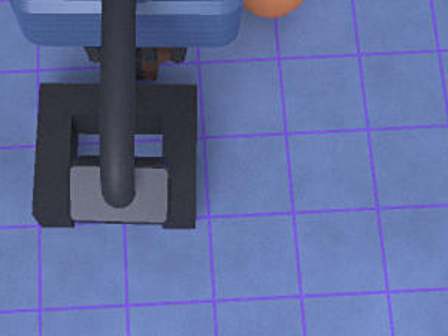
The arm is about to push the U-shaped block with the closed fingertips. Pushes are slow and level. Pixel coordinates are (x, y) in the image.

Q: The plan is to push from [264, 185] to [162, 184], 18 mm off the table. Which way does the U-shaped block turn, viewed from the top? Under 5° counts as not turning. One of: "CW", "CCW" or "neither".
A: CW

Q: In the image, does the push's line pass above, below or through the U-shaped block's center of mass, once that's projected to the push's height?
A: Below it

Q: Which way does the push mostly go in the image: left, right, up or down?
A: left
